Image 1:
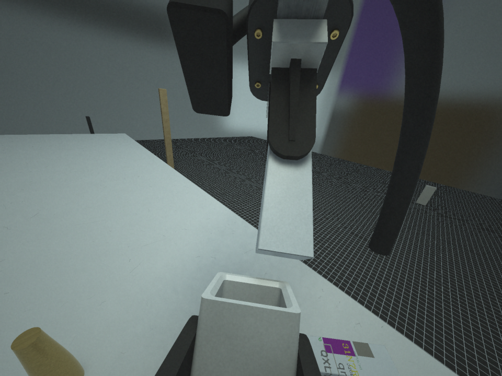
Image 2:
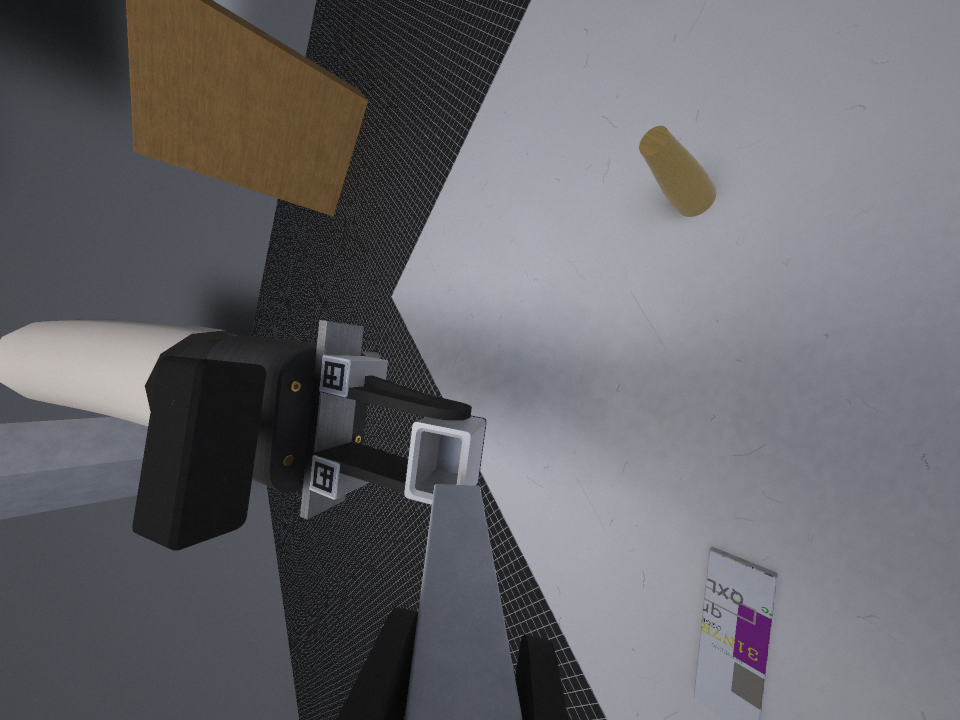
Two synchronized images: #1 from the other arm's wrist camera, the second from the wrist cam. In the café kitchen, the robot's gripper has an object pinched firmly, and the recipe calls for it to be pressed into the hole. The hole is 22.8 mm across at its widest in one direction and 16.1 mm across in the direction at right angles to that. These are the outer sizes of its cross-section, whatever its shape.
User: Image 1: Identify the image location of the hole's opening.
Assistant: (251, 288)
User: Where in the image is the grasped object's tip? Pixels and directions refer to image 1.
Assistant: (281, 255)
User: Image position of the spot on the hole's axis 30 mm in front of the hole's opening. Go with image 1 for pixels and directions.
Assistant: (260, 203)
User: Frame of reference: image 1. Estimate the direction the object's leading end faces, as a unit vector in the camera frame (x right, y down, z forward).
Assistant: [-0.14, 0.89, -0.43]
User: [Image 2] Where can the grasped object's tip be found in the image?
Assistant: (455, 516)
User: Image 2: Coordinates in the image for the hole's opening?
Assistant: (436, 466)
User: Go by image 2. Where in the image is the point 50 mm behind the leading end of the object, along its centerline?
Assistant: (457, 671)
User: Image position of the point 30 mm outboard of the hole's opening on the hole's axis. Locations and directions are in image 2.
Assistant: (397, 501)
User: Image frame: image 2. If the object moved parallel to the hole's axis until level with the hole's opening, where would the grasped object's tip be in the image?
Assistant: (463, 503)
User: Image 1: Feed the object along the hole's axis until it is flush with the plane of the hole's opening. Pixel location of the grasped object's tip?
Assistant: (279, 280)
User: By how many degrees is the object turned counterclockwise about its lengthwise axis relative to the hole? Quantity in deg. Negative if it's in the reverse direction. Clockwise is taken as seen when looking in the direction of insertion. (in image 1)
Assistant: 3
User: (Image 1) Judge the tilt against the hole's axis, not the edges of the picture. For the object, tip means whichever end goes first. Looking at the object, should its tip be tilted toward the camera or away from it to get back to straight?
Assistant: away
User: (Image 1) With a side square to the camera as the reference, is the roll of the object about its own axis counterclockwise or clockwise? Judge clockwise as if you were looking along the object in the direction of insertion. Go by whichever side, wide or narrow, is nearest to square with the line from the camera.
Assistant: counterclockwise
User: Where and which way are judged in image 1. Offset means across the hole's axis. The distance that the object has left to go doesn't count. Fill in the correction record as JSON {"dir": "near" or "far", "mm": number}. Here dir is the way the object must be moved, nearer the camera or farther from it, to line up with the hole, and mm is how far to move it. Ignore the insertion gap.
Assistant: {"dir": "near", "mm": 13}
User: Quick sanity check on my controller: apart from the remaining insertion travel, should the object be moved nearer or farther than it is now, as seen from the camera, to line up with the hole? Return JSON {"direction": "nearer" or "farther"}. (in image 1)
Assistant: {"direction": "nearer"}
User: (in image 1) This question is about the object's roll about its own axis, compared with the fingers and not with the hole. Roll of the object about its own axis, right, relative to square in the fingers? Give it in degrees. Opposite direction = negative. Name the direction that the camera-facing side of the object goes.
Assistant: 3
